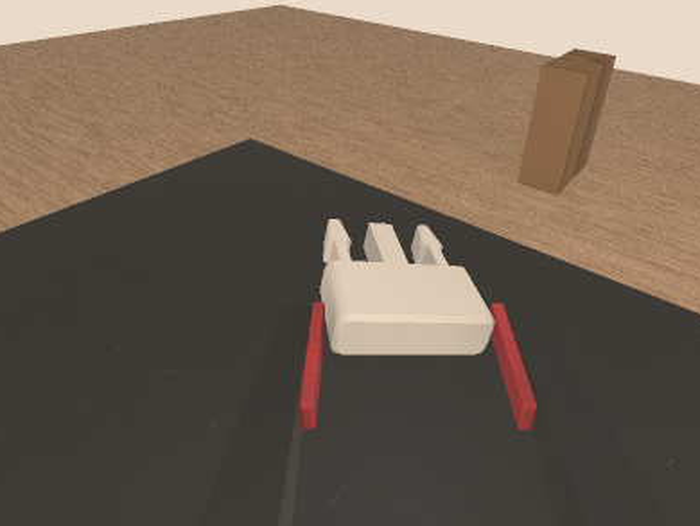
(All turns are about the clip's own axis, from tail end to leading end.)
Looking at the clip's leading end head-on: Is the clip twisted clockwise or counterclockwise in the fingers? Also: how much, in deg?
Counterclockwise, 12°

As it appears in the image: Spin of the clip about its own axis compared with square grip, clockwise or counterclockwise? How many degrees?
Clockwise, 12°

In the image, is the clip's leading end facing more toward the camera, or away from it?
Away

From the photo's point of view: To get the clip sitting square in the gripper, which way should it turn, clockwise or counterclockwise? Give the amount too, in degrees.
Counterclockwise, 12°
